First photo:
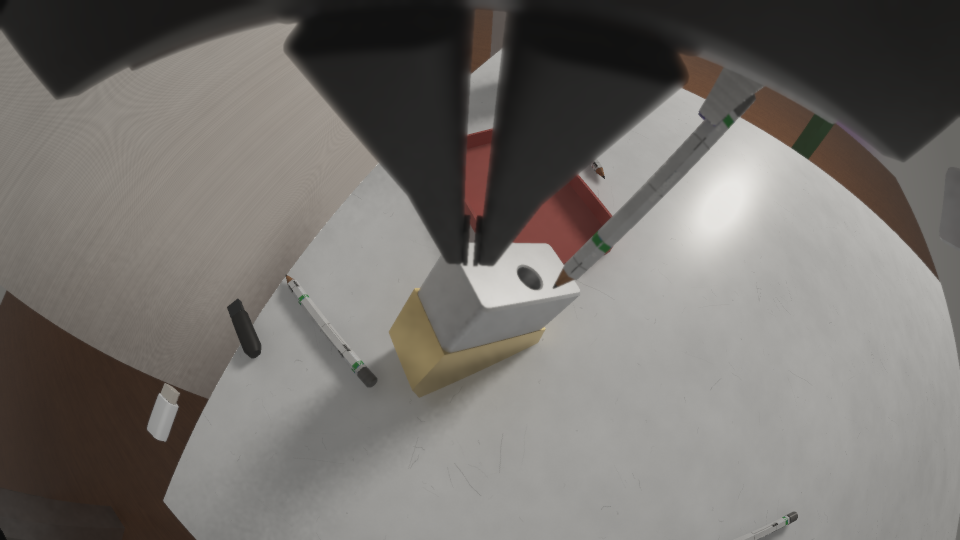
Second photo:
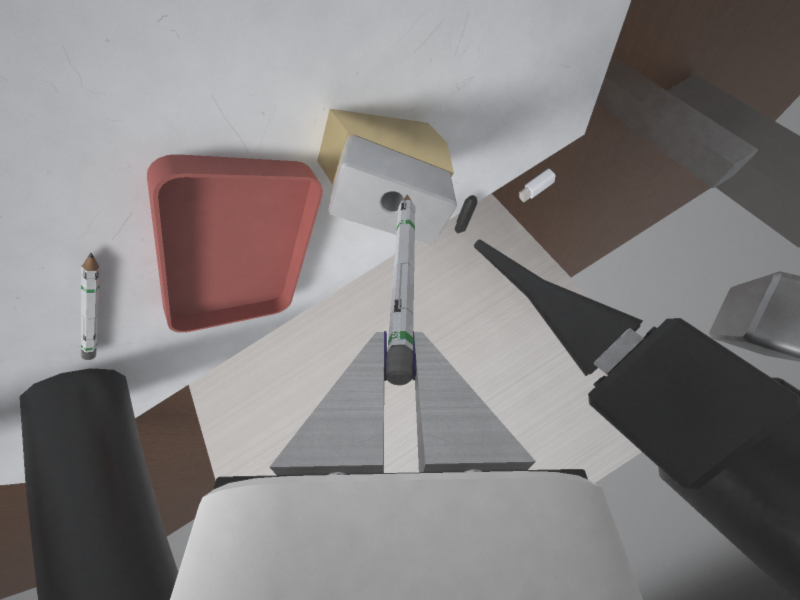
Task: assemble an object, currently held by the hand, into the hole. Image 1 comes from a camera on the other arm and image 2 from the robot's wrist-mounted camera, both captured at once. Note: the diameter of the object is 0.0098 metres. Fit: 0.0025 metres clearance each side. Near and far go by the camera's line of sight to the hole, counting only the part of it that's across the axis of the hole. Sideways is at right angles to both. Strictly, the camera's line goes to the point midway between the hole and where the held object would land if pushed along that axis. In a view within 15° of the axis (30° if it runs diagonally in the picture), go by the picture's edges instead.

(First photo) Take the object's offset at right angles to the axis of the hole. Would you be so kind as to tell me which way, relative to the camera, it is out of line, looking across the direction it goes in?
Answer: Toward the camera
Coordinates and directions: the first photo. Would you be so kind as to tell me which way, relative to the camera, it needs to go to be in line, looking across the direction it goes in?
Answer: Away from the camera
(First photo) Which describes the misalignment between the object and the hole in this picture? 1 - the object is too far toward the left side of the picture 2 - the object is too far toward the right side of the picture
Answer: 2
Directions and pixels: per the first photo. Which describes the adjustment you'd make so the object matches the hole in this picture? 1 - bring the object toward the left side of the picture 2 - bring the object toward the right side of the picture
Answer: 1
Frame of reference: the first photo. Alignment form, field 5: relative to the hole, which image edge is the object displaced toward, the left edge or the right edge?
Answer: Right edge
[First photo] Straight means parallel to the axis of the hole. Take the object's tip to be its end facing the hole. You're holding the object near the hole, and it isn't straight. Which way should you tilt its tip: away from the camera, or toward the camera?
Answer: away
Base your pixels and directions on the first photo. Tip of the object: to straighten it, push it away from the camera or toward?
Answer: Away
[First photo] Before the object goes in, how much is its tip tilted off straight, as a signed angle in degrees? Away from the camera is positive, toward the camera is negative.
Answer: -3.0°
